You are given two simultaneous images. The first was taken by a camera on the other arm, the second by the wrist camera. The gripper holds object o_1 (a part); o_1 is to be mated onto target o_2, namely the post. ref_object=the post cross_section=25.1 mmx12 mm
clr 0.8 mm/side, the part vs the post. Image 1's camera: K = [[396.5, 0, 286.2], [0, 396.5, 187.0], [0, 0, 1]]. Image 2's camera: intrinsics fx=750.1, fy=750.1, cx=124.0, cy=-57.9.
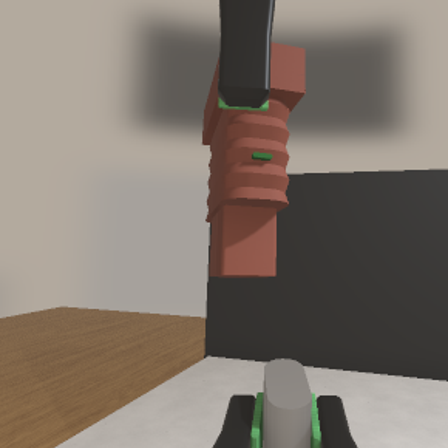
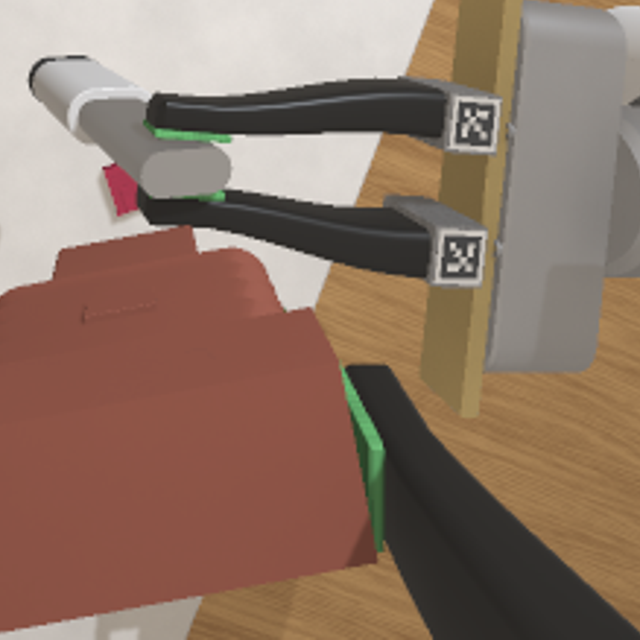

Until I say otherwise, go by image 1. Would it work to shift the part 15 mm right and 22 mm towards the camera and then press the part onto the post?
No. Swing the part's rear end 18° towards the camera, pivoting on its leading end. Roll it 11° clockwise, as seen from its rear end. Then make that move, and push it straight on.
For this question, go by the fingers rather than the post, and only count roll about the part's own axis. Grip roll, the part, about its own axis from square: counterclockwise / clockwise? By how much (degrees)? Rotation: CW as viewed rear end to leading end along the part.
counterclockwise, 11°
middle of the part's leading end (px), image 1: (239, 276)
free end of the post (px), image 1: (286, 381)
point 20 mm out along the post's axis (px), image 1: (288, 312)
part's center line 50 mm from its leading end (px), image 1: (244, 134)
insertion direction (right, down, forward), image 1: [-0.02, 1.00, 0.08]
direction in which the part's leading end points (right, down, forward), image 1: [-0.01, 0.97, -0.23]
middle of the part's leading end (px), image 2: (131, 274)
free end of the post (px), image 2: (187, 172)
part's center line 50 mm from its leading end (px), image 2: (131, 410)
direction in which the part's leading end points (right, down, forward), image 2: [0.01, 0.03, 1.00]
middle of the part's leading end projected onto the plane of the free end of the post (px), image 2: (102, 235)
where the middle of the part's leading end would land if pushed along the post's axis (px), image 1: (238, 345)
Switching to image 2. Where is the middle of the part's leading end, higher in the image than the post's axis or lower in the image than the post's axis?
lower
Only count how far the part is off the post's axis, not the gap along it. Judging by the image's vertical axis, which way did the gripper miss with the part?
Down
